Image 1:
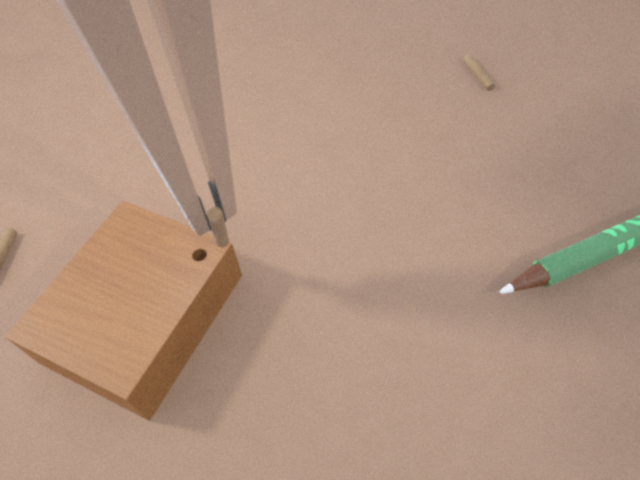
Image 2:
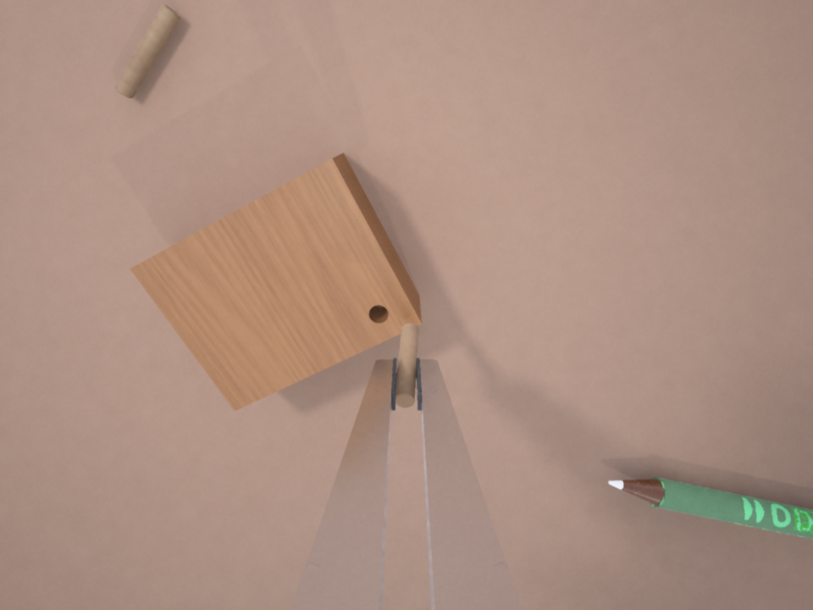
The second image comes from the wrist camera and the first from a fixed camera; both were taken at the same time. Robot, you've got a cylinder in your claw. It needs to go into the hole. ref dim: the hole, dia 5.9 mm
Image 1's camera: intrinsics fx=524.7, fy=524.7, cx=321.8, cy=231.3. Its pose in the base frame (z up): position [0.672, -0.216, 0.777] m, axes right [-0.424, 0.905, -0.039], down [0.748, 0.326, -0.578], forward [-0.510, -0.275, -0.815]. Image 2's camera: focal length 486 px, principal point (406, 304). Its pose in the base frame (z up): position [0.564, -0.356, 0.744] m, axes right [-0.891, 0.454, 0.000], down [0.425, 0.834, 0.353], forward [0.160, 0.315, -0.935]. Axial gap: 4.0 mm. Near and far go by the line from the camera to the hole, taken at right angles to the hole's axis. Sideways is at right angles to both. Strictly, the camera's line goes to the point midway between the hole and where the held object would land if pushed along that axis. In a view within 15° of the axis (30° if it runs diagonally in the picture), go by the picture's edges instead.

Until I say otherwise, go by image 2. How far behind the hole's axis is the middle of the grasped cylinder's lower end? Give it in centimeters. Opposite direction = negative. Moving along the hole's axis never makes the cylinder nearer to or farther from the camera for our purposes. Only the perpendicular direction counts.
+0.24

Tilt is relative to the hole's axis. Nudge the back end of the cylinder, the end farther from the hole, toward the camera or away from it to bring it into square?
Toward the camera

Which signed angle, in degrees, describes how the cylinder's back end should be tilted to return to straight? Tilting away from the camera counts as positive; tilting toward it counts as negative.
-17°

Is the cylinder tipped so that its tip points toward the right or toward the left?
Its tip points toward the right.

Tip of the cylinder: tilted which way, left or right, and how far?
2° to the right
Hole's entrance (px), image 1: (199, 255)
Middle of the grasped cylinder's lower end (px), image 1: (222, 241)
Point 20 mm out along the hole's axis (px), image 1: (186, 224)
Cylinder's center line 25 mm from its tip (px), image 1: (215, 217)
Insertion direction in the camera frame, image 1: [0.04, 0.58, 0.82]
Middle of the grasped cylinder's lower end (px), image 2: (410, 329)
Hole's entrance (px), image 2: (378, 314)
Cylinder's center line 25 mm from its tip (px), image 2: (405, 392)
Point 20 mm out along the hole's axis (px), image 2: (374, 342)
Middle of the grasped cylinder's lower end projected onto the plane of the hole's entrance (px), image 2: (410, 323)
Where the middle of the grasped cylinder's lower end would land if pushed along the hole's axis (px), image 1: (224, 247)
